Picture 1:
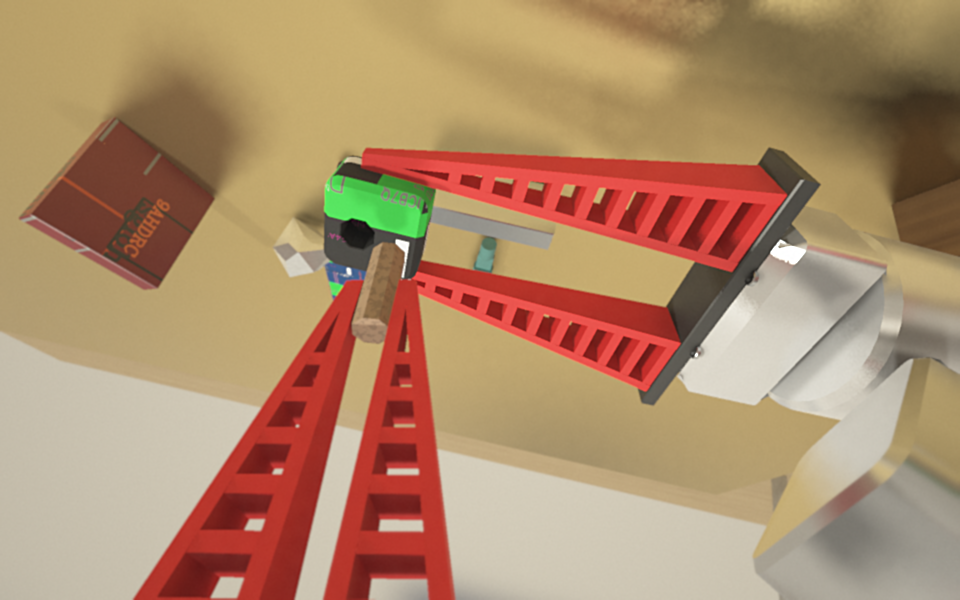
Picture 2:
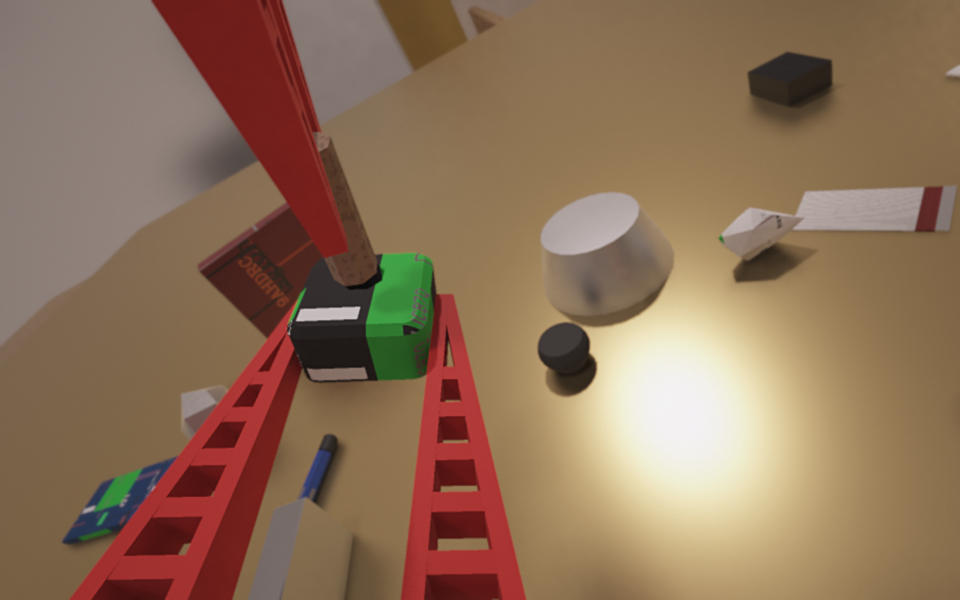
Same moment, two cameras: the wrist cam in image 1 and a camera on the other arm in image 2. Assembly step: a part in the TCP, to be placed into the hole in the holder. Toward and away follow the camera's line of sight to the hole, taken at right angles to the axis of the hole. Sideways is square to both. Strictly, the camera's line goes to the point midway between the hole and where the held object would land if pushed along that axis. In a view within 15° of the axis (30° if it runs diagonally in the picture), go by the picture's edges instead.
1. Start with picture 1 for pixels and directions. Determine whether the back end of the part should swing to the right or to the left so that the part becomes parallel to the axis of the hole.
Left
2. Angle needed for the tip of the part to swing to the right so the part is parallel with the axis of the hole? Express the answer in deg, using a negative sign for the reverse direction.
7
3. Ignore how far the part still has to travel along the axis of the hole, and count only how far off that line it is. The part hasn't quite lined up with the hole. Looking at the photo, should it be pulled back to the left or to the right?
It should be pulled back to the left.
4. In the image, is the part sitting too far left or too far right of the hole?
Right
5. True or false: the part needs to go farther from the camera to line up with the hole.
True
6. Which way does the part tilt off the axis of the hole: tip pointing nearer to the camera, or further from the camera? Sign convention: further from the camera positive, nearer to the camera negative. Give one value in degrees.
-3
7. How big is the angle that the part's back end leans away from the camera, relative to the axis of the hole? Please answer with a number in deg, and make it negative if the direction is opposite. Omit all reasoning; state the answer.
3
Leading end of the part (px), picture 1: [389, 255]
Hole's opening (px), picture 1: [357, 234]
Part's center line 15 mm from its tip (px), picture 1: [380, 291]
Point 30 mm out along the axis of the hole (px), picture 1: [323, 293]
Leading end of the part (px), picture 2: [356, 270]
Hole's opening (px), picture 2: [362, 275]
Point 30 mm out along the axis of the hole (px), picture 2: [333, 162]
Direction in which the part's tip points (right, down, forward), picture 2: [0.12, 0.69, 0.72]
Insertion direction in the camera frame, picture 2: [0.04, 0.76, 0.65]
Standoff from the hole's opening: 10.8 mm
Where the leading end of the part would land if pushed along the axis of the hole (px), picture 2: [365, 307]
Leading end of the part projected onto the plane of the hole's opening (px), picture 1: [397, 236]
